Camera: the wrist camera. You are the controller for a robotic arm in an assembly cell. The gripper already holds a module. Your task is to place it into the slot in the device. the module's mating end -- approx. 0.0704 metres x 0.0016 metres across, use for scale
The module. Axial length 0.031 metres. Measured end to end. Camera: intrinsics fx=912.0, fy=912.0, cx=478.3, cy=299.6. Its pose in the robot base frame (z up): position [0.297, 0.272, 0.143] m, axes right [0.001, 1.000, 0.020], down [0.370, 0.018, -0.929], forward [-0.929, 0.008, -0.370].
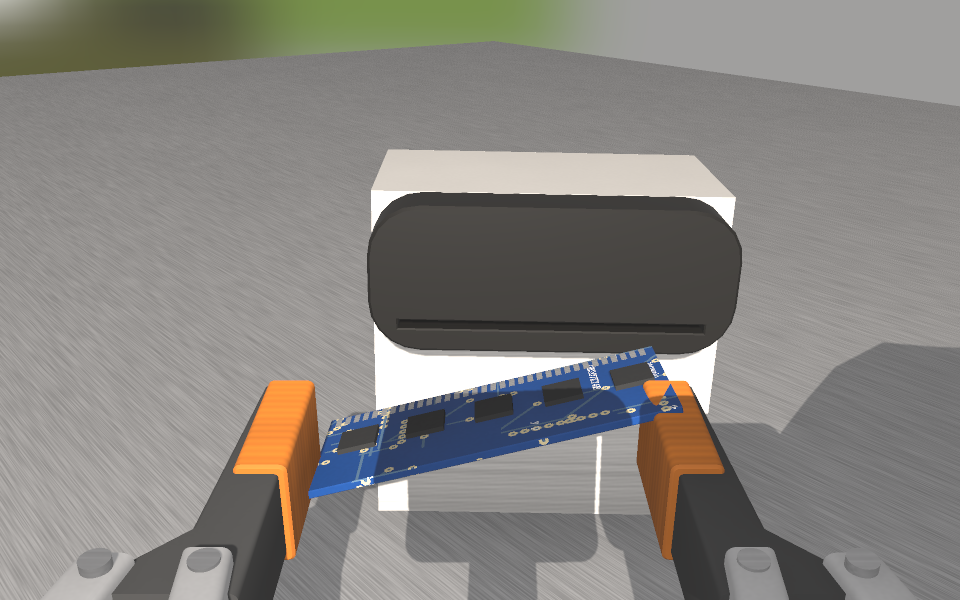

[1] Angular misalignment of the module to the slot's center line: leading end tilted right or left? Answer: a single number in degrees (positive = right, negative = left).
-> 0
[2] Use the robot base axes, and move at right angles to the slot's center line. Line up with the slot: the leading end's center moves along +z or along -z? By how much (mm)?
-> 6 mm +z
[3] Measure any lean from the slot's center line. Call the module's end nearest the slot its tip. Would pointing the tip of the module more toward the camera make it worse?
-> No
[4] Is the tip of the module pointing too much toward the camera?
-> No
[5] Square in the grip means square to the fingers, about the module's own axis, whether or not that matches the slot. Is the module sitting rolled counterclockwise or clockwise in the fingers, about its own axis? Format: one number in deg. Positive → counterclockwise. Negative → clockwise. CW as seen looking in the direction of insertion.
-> 14
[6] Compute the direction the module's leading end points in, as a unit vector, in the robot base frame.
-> [-1.00, 0.00, -0.07]
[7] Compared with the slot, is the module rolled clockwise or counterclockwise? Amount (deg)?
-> 15 deg counterclockwise
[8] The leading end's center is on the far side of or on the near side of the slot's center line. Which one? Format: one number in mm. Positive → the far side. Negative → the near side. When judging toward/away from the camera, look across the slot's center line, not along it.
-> 4
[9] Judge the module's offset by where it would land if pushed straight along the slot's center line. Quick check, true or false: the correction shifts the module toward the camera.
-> True
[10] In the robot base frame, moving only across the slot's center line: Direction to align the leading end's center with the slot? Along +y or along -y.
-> +y
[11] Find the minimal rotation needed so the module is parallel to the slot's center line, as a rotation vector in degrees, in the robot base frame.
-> [0, 4, 0]
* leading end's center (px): (490, 386)
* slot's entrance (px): (551, 327)
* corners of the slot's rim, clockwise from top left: (401, 320), (700, 325), (699, 333), (401, 328)
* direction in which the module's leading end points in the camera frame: [0.00, -0.30, 0.95]
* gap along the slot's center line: 19 mm
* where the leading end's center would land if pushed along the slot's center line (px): (489, 349)
